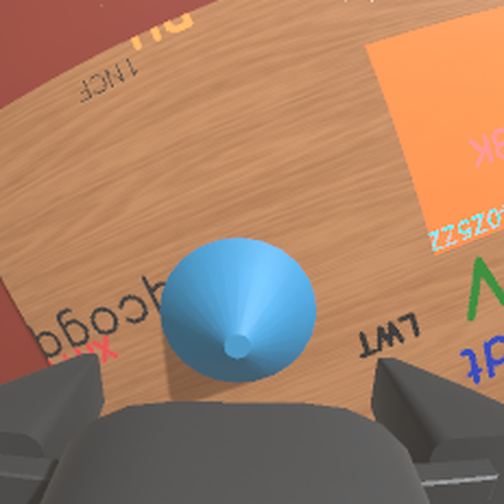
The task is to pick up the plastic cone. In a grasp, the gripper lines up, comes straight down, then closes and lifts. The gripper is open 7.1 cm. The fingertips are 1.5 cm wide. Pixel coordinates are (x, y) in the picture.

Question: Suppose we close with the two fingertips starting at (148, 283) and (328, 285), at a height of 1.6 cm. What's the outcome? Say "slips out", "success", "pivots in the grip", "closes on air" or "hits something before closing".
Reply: slips out
